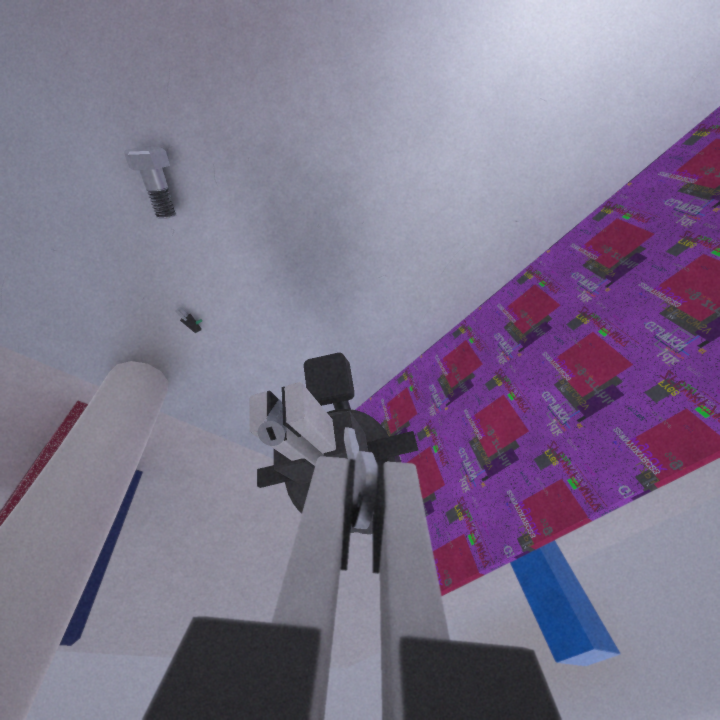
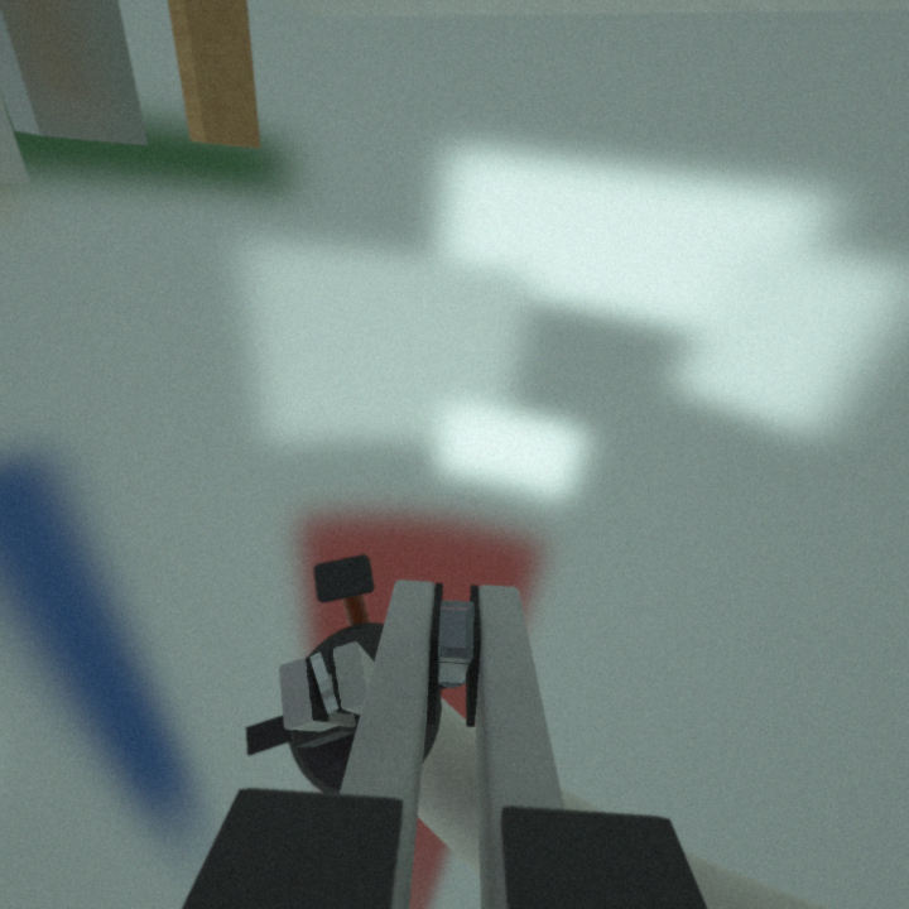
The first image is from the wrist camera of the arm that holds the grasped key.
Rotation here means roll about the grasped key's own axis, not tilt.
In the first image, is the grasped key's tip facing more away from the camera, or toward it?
Away
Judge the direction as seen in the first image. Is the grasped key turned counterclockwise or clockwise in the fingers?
Clockwise
